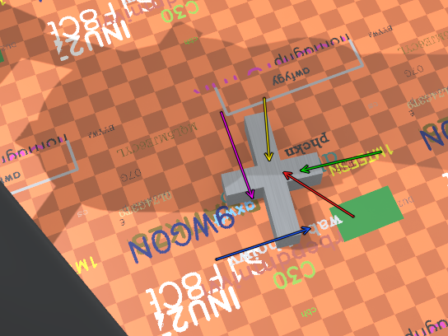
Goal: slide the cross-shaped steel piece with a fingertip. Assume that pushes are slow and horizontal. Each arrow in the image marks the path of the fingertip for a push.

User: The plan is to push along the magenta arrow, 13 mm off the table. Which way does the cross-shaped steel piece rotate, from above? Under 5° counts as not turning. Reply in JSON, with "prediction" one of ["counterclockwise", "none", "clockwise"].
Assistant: {"prediction": "counterclockwise"}
